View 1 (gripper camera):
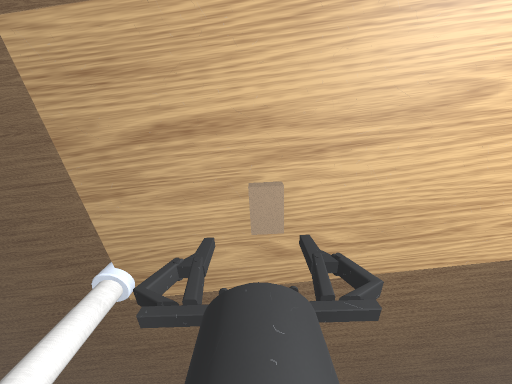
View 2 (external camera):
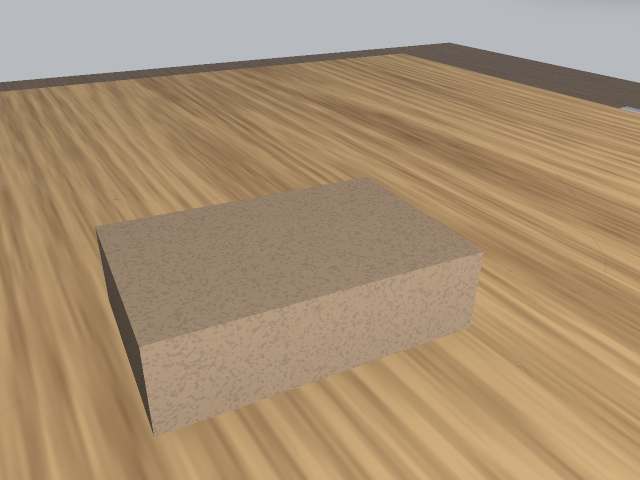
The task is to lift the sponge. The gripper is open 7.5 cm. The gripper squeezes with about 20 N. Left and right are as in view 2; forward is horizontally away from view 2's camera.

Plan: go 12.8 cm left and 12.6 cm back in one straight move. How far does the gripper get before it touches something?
All the way
